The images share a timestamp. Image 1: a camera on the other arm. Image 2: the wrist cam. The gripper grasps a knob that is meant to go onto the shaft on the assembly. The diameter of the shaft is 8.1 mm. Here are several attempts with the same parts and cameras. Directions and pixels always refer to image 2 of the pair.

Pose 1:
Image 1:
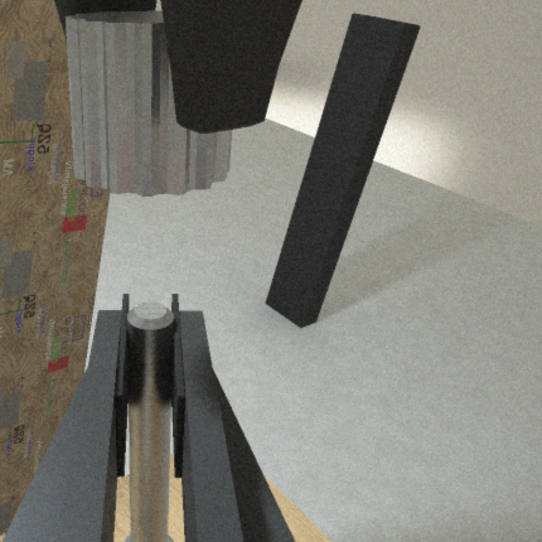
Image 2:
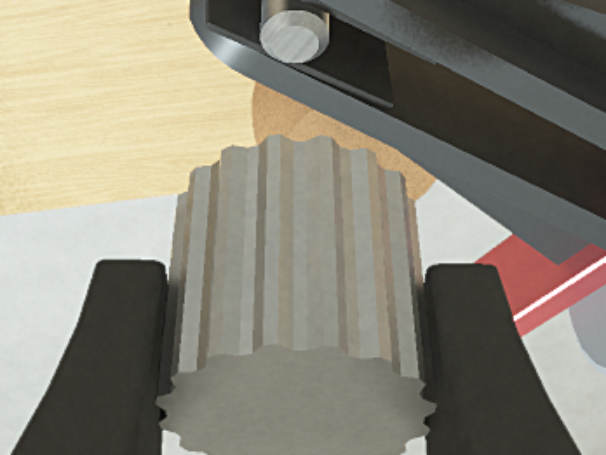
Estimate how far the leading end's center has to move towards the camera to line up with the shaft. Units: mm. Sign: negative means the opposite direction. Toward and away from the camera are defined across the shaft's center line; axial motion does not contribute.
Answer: 0.0
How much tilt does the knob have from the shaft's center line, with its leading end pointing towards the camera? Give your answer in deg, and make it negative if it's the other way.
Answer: 0
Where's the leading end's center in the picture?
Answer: (295, 216)
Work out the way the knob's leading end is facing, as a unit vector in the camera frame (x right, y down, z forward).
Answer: [0.02, -0.77, 0.64]
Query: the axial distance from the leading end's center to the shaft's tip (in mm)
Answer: 25.5

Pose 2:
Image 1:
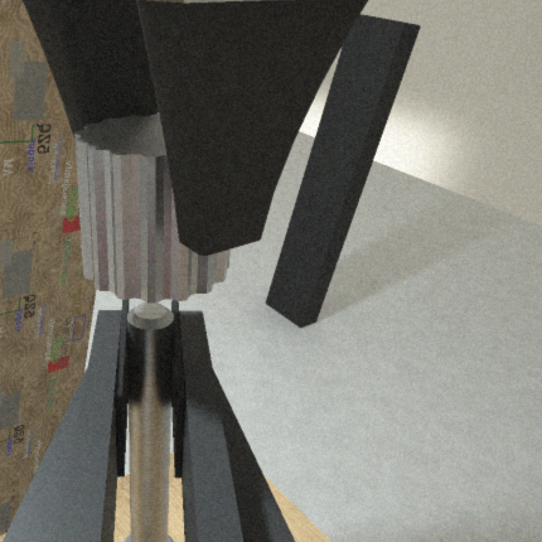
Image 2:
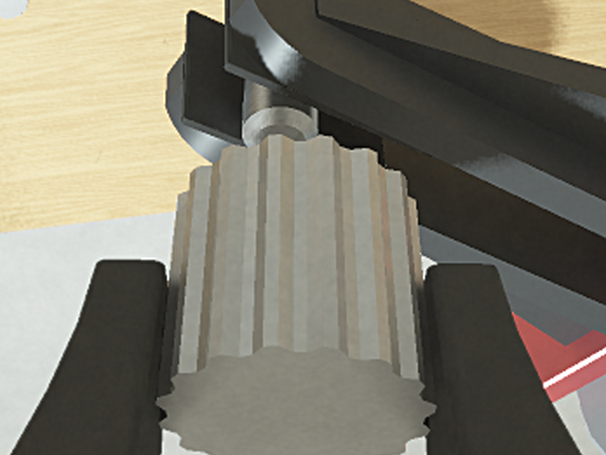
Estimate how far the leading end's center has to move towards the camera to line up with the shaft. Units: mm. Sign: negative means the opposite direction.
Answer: 0.2
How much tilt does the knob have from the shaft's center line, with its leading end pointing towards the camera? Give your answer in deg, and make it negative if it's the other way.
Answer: 0
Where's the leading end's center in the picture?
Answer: (295, 215)
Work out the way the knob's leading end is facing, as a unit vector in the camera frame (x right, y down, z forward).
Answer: [0.02, -0.77, 0.63]
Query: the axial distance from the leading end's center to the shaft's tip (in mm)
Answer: 9.7

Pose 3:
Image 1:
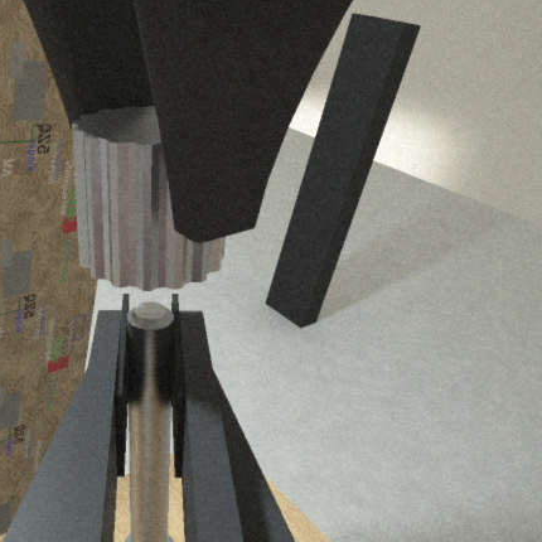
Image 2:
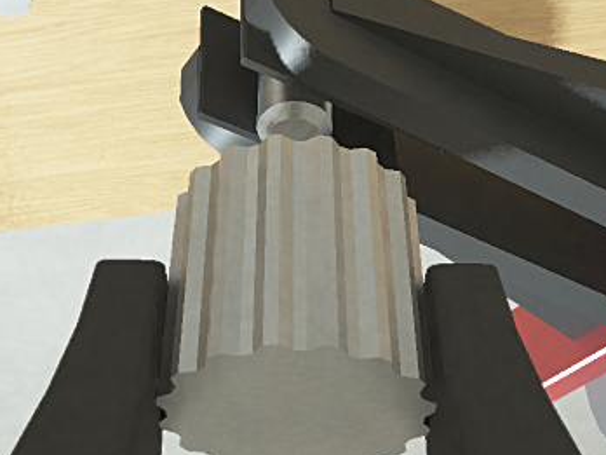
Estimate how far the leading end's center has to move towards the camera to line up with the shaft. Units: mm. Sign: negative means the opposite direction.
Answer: 0.0
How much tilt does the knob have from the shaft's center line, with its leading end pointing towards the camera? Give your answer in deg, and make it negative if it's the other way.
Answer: 0
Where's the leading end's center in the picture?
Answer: (295, 216)
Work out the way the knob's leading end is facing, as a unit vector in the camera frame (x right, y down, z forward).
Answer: [0.02, -0.77, 0.64]
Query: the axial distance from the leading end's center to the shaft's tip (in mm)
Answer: 10.8
